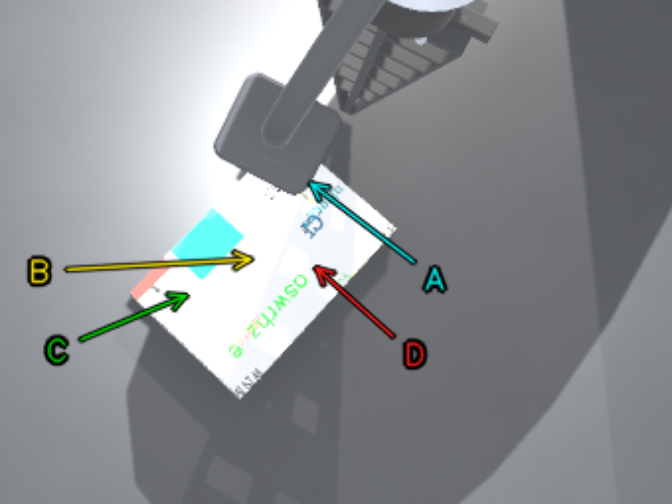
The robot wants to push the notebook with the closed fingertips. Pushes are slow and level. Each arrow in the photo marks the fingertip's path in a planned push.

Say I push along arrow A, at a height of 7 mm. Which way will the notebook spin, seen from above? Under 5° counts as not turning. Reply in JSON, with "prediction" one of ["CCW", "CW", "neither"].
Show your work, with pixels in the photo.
The push goes from (414, 262) to (311, 184).
In the photo, it goes mostly left.
The center of mass is at (263, 262).
The push's line passes above the center of mass.
Pushing left, above the center of mass, turns it counterclockwise.
Answer: {"prediction": "CCW"}
